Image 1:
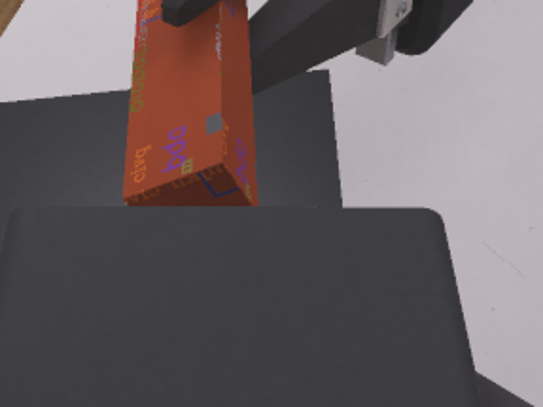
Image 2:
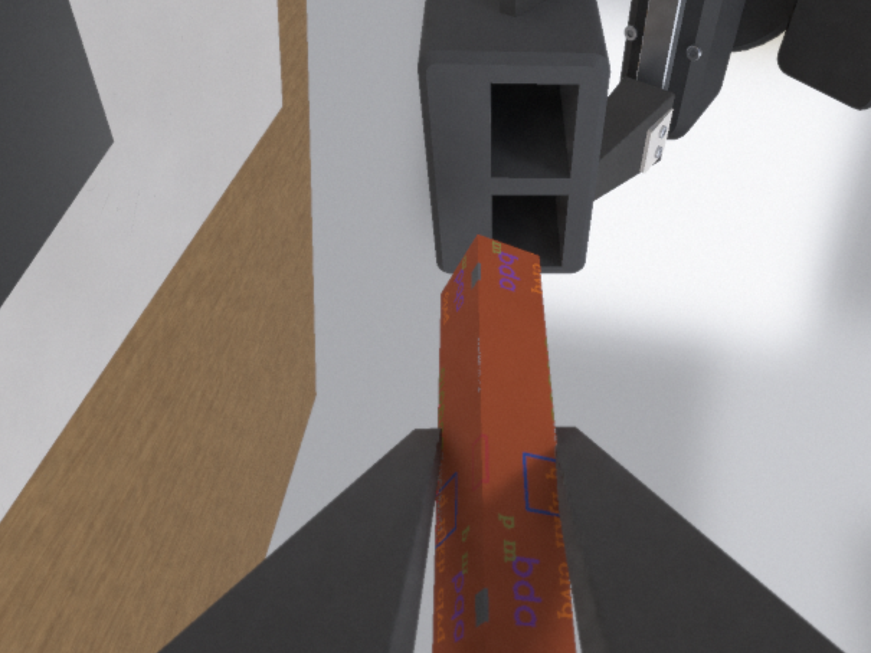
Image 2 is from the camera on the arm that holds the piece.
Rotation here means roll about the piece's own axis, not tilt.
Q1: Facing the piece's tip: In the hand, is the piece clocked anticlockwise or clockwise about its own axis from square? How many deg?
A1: anticlockwise, 26°
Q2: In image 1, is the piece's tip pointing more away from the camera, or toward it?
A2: toward
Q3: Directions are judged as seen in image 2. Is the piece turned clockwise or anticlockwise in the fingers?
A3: clockwise
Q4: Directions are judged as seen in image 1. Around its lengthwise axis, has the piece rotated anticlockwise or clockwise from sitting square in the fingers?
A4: anticlockwise
